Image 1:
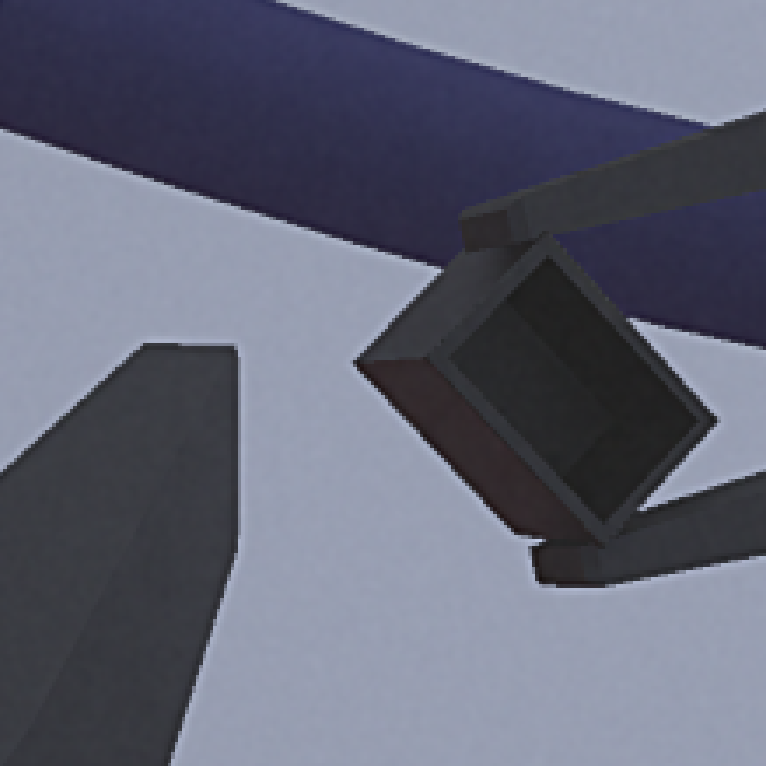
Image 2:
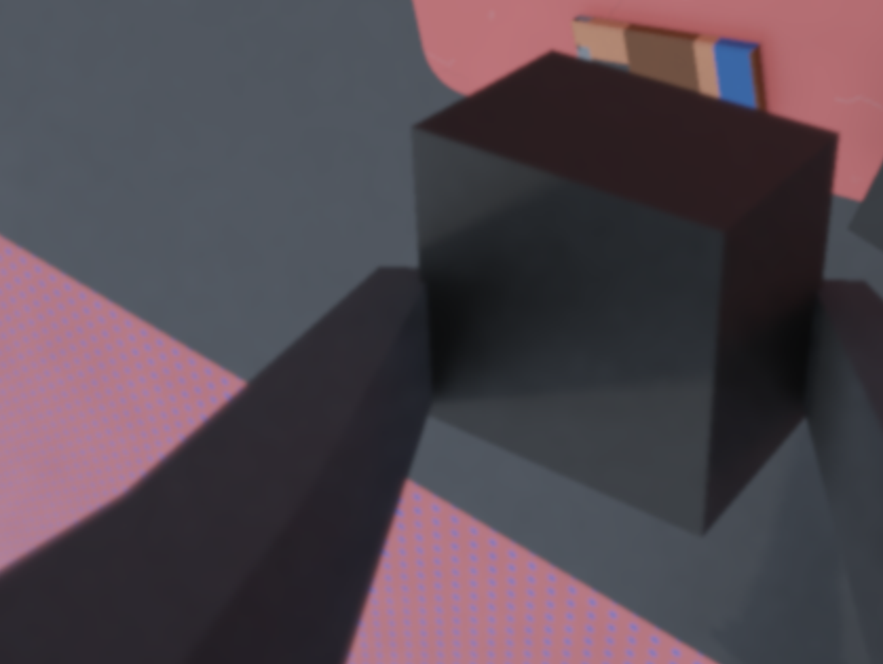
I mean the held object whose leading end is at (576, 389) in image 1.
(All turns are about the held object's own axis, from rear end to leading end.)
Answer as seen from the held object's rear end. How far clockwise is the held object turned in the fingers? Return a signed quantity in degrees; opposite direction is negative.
32
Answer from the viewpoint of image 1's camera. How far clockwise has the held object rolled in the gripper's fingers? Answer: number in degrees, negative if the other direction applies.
-32
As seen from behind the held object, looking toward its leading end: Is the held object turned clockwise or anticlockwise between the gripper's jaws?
clockwise
